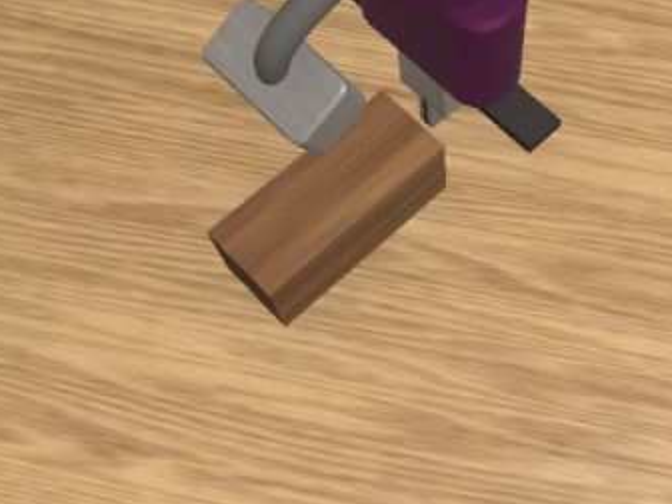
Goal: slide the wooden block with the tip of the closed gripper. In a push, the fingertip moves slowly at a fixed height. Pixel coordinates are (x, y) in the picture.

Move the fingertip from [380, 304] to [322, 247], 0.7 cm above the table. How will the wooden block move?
It slides, and turns clockwise by about 10° (seen from above).
